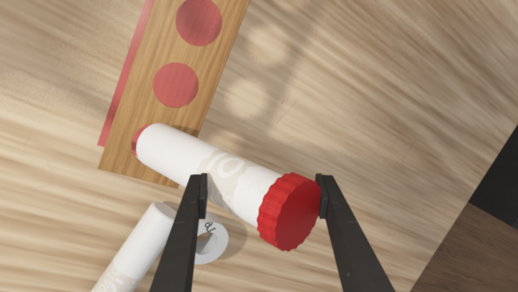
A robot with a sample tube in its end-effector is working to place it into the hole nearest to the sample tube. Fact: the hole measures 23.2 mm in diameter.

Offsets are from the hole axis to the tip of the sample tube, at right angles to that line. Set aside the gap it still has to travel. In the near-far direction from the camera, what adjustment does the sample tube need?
Move it farther from the camera.

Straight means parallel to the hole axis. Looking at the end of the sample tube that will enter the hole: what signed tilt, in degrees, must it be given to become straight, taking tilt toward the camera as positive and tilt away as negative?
-9°

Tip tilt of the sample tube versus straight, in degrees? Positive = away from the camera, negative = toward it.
-9°

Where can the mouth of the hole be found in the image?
[154, 145]

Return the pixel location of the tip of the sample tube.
[155, 144]

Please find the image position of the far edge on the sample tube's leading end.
[158, 161]

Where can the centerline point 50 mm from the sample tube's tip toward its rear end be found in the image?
[222, 177]

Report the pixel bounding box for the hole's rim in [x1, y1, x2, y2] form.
[131, 123, 177, 166]

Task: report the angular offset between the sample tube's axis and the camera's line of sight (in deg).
39 degrees

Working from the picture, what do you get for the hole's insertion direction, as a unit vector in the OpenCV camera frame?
[-0.31, -0.32, 0.90]

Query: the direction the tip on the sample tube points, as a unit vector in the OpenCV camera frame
[-0.73, -0.29, 0.62]

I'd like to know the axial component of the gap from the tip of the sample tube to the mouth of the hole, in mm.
7.6 mm

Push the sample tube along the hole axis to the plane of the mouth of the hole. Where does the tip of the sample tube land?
[153, 139]
